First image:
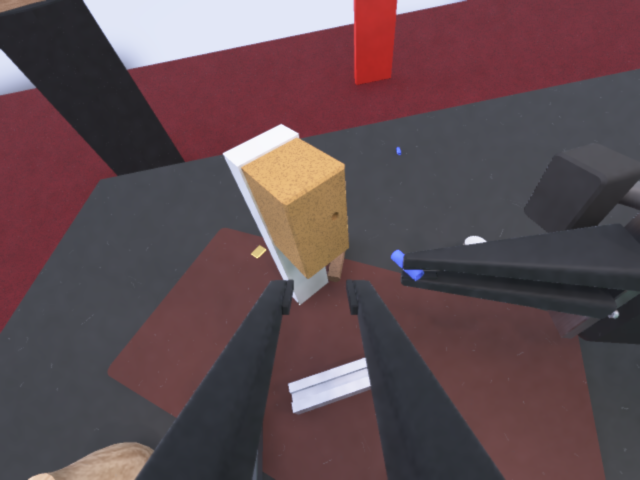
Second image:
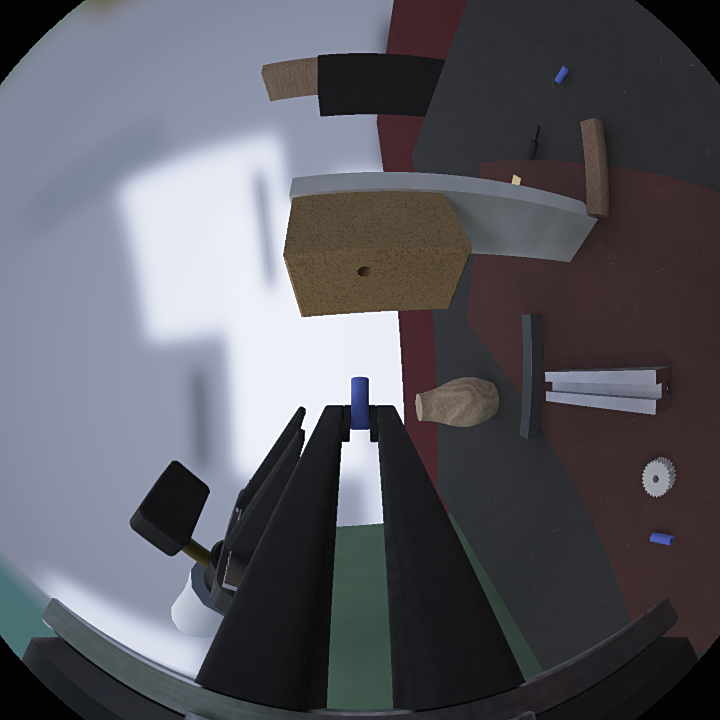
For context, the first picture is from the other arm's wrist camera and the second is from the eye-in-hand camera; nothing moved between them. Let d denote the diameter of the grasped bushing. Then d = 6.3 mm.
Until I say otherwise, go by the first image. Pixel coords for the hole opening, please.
[335, 216]
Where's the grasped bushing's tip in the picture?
[395, 254]
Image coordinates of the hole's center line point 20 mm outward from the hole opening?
[355, 231]
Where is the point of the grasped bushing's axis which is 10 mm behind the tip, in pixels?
[408, 266]
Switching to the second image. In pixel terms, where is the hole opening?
[364, 271]
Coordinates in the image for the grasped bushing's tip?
[359, 378]
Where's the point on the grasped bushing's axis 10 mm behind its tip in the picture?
[359, 407]
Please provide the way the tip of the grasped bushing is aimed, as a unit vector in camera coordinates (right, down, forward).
[0.00, -0.95, 0.31]
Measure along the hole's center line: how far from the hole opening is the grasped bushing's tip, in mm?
51.4 mm
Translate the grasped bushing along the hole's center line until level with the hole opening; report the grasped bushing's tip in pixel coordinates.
[351, 272]
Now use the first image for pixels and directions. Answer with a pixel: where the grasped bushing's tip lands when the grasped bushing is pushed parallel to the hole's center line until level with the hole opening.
[334, 209]
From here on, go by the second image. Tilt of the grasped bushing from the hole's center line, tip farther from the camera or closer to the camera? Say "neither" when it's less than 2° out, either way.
closer
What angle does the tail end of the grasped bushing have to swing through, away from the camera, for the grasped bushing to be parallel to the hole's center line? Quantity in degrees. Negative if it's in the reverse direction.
-8.2
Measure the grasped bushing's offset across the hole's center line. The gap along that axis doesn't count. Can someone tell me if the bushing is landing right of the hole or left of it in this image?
It's landing left of it.
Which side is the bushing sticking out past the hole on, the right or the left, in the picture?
left
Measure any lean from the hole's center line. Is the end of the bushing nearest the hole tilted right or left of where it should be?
right
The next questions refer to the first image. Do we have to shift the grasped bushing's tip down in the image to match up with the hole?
yes
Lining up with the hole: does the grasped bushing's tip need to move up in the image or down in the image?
down
